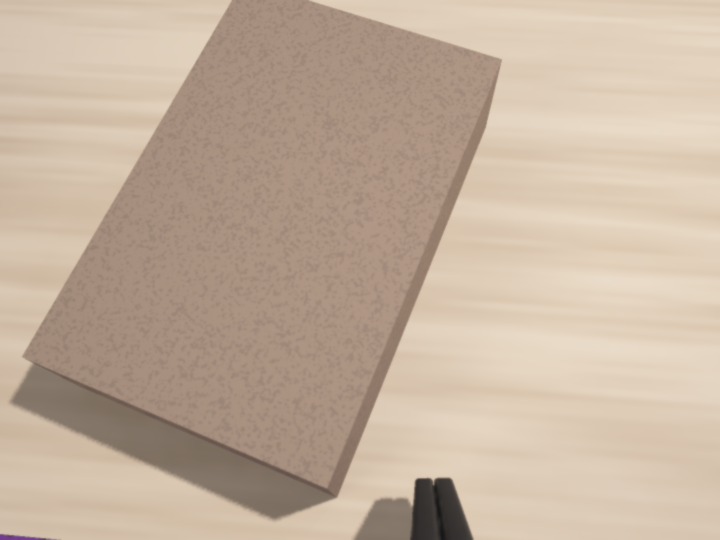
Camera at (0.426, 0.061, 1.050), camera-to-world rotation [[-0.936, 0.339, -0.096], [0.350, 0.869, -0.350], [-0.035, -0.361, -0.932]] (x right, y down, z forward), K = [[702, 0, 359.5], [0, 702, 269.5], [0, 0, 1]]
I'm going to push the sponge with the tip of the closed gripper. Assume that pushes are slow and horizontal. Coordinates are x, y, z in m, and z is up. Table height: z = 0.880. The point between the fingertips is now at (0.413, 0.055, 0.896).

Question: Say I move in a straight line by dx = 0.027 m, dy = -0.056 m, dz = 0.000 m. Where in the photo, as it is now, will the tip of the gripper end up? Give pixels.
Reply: (232, 299)

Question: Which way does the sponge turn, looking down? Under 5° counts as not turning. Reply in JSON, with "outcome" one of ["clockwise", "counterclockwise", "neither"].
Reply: {"outcome": "clockwise"}
